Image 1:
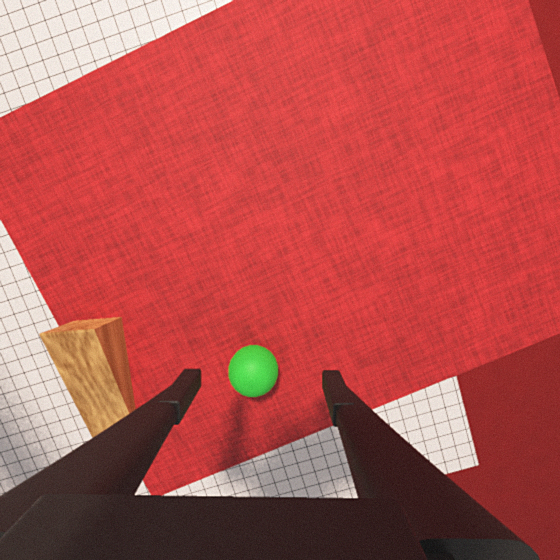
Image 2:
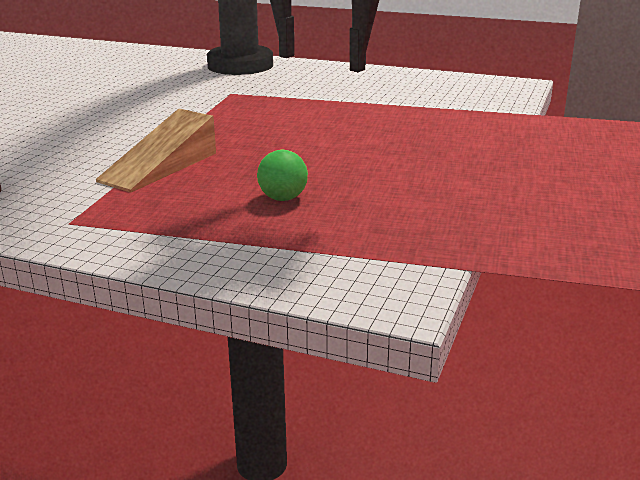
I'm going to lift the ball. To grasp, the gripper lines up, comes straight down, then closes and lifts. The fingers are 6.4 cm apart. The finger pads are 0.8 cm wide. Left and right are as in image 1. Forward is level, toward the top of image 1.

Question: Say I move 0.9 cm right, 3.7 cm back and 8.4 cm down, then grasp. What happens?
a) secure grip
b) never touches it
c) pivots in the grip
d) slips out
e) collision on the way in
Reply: e

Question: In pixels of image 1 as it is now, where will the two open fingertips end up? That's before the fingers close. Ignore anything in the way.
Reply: [242, 373] and [318, 374]

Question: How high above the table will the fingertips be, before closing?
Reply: 2.7 cm

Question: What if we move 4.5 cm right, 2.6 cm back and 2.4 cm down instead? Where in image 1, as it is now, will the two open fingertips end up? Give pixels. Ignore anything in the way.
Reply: [285, 399] and [388, 401]

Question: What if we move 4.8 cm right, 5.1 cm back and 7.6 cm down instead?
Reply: [288, 395] and [366, 396]

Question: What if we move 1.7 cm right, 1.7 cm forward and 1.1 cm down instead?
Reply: [235, 340] and [349, 341]
